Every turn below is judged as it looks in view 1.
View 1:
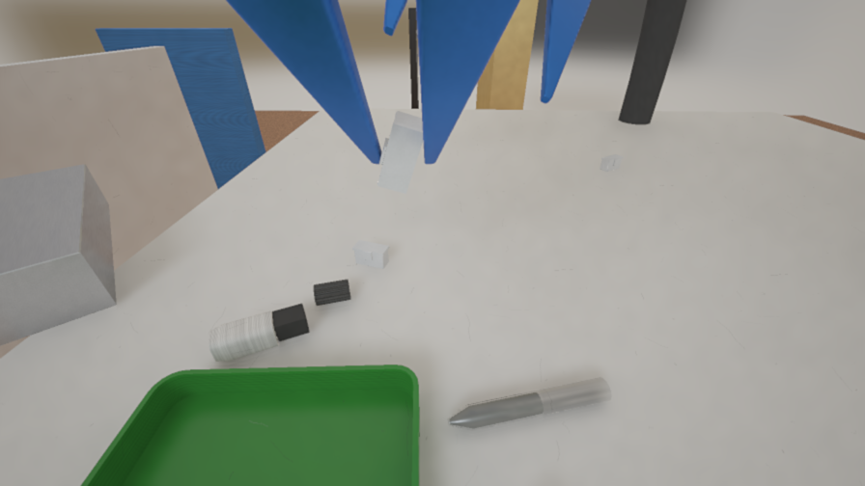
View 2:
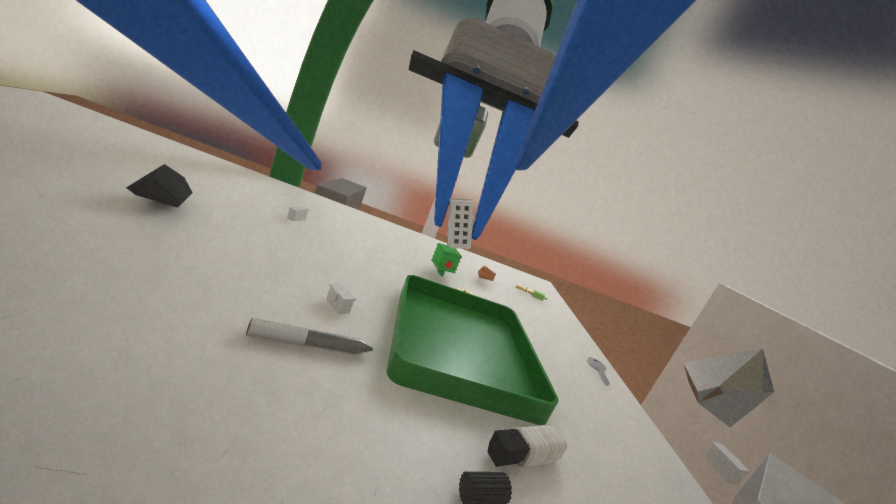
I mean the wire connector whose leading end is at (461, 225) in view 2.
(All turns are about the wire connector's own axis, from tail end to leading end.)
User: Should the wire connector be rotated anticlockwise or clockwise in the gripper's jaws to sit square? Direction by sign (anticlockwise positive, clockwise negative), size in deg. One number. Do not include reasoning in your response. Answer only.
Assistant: 18
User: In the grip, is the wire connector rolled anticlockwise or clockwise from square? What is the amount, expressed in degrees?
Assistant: clockwise, 18°
